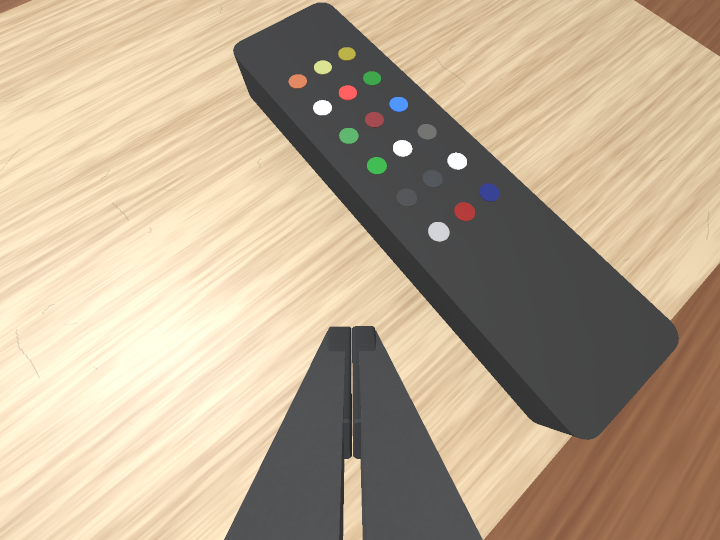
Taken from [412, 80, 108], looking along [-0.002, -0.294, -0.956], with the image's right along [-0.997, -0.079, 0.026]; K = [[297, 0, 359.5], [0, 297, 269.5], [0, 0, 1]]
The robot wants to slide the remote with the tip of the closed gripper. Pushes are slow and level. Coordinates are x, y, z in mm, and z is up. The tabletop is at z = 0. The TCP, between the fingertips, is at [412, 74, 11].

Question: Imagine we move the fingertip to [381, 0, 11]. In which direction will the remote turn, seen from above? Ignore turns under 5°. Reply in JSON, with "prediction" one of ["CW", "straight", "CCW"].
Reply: {"prediction": "CCW"}

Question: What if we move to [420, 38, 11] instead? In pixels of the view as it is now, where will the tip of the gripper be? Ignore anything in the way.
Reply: [337, 236]

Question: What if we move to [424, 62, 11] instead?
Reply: [319, 301]

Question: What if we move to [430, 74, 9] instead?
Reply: [296, 338]
